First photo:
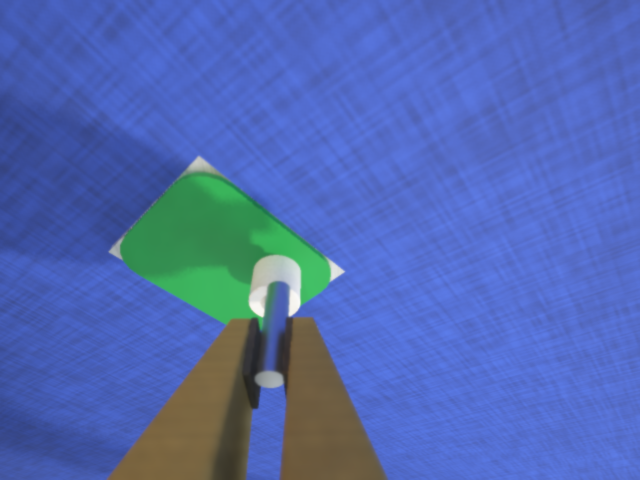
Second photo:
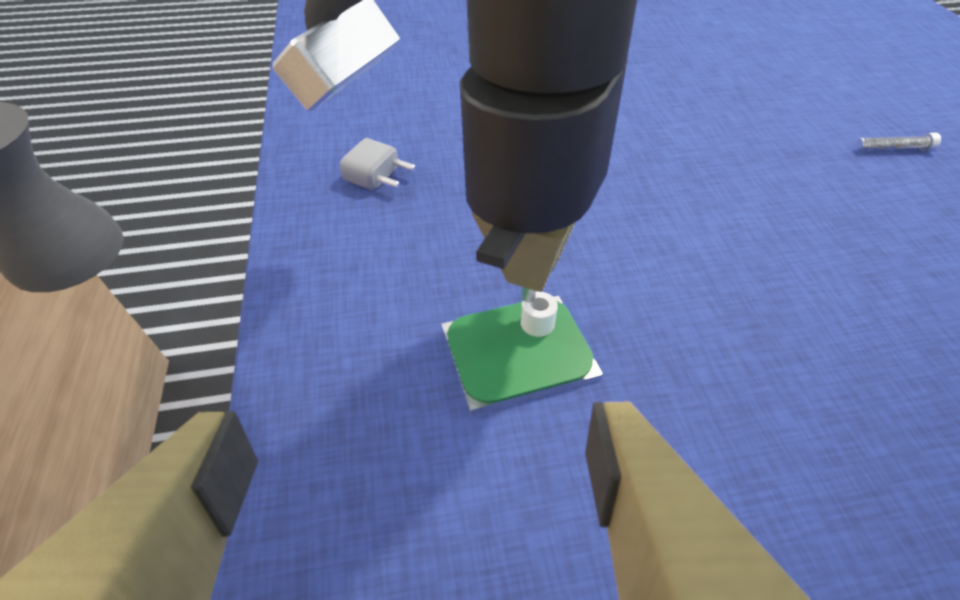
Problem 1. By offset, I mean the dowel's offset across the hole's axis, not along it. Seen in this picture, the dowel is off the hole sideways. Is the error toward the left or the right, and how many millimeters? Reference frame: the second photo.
Toward the left, 6.0 mm

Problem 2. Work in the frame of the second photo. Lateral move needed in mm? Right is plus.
6.0 mm

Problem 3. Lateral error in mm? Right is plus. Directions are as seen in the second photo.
-6.0 mm

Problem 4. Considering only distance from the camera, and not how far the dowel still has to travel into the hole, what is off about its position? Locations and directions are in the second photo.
It is too far from the camera
